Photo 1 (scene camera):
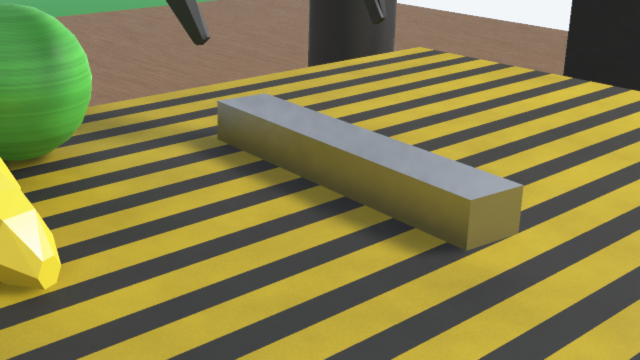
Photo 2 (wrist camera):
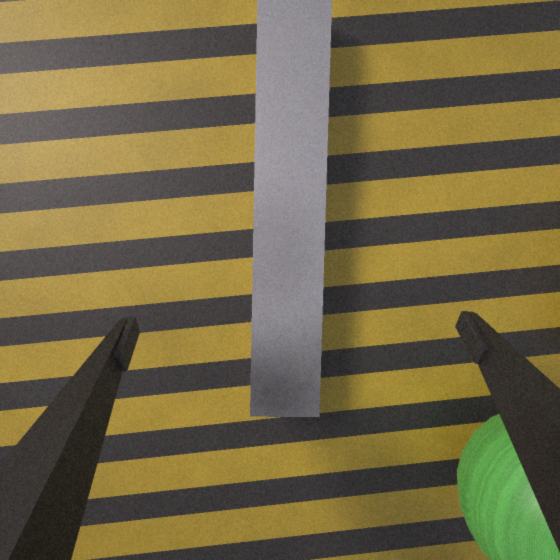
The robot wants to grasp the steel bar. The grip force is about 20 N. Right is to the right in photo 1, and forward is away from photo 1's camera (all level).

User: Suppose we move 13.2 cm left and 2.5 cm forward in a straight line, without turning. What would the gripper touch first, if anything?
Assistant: The ball
